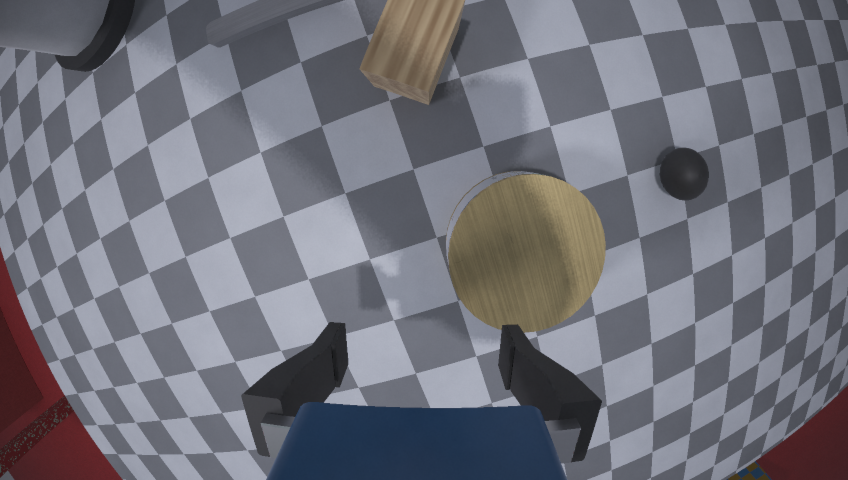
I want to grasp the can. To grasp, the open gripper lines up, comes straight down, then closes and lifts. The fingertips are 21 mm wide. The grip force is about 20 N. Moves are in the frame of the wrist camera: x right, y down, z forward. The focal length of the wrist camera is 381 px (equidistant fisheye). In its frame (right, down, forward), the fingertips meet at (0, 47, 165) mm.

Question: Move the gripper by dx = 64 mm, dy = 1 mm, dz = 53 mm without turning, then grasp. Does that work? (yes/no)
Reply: no
